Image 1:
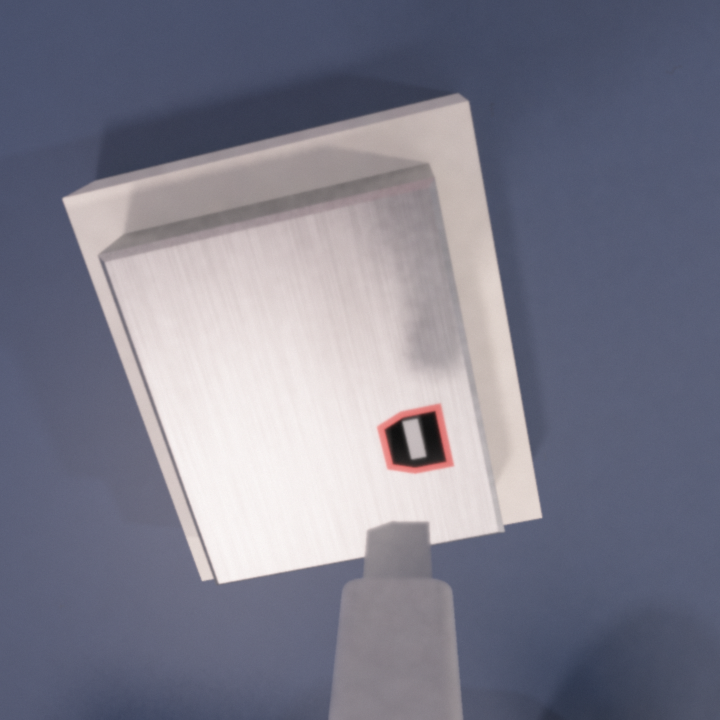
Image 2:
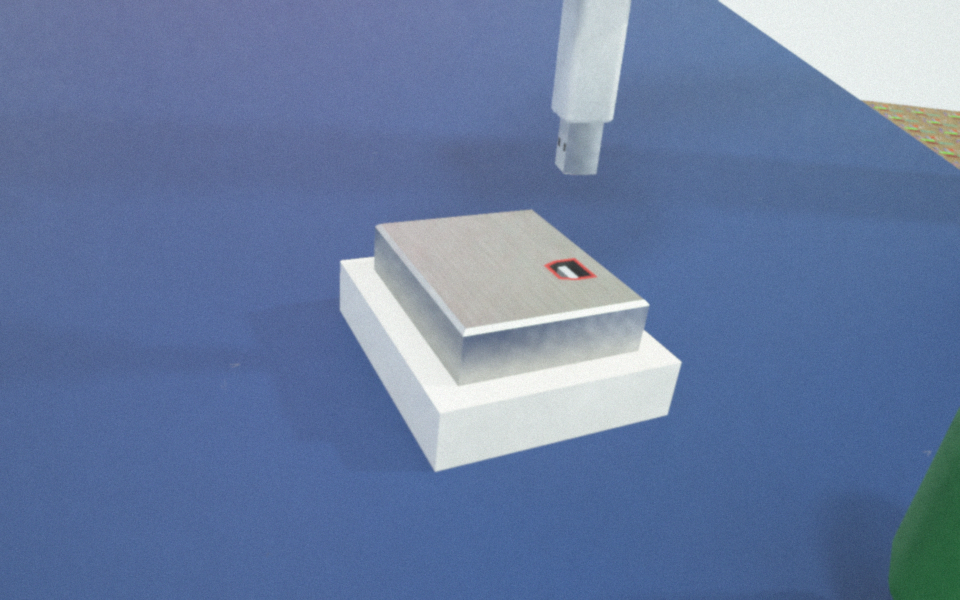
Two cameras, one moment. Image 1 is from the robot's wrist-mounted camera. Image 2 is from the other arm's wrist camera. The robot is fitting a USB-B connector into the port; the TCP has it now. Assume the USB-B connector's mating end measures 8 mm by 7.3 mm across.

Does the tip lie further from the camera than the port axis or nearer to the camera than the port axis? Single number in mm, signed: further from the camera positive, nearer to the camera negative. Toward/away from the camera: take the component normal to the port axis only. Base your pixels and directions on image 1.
1
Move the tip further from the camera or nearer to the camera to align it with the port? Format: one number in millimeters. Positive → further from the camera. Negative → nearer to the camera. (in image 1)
-1
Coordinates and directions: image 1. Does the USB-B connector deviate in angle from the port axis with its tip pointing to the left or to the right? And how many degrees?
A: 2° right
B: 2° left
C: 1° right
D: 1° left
A
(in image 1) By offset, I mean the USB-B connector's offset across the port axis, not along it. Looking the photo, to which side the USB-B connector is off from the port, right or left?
Left
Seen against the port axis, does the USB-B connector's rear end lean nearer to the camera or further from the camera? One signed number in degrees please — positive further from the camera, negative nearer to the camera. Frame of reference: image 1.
1
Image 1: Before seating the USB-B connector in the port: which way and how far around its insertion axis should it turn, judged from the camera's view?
counterclockwise 11°
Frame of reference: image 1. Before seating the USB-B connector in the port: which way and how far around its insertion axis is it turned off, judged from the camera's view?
clockwise 11°
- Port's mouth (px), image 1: (414, 441)
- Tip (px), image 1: (398, 548)
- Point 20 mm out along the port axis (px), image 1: (421, 515)
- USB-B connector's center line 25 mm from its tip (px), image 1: (396, 712)
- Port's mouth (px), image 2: (568, 269)
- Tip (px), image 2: (574, 168)
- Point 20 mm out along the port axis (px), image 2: (581, 192)
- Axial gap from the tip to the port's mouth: 26 mm
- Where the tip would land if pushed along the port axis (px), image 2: (557, 271)
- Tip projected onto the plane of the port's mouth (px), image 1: (393, 446)
